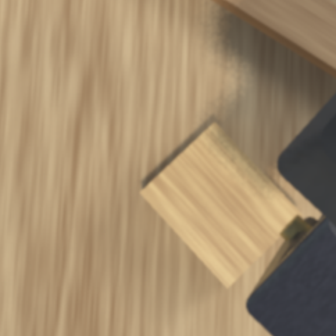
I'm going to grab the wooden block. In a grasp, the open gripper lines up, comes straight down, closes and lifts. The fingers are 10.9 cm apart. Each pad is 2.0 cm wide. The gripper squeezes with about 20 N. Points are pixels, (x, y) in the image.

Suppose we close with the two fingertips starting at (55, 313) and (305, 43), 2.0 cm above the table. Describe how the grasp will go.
The fingers miss it, and close on air.
